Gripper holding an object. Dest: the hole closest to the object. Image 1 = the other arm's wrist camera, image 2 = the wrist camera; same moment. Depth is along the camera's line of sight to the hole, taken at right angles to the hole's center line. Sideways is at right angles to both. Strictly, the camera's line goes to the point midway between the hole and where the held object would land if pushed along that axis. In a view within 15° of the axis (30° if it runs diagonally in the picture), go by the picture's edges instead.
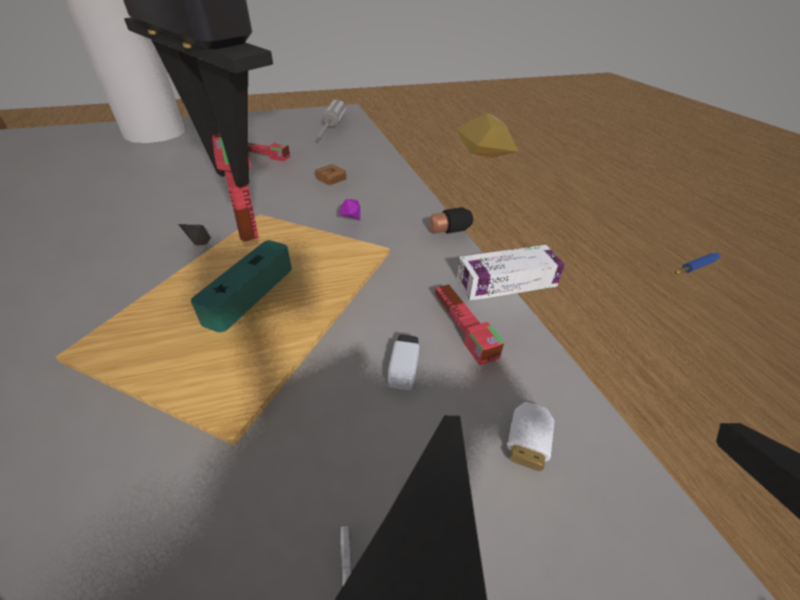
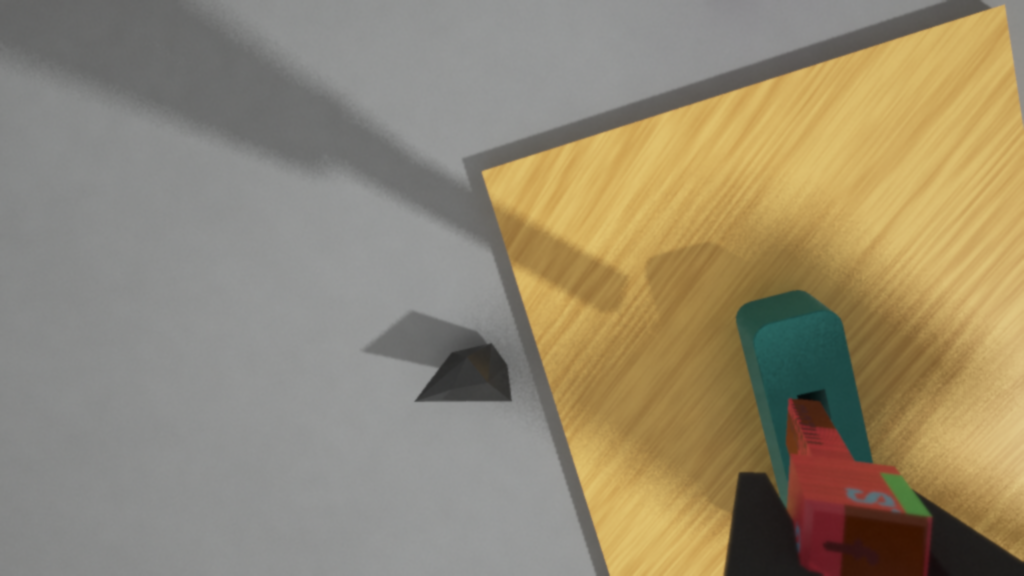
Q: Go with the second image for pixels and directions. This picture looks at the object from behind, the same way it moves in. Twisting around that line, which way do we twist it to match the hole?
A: Counterclockwise.

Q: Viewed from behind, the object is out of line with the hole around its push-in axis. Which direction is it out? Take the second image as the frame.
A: Clockwise

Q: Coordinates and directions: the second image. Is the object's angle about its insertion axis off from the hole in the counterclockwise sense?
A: No.

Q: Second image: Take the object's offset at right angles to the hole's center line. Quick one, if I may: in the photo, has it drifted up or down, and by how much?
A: Up, 2.8 mm

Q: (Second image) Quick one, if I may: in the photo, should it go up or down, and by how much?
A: Down, 2.8 mm

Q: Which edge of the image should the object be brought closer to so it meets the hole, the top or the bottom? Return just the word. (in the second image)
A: bottom

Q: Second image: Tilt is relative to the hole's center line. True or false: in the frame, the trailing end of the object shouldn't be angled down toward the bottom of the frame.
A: False

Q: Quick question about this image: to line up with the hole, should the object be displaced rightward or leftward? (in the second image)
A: It should be displaced rightward.

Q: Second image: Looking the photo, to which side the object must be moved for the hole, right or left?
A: Right

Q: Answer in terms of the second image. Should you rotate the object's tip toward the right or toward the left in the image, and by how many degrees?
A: Toward the left, 11°

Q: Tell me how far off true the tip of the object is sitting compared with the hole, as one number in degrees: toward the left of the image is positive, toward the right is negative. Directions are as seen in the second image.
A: -11°
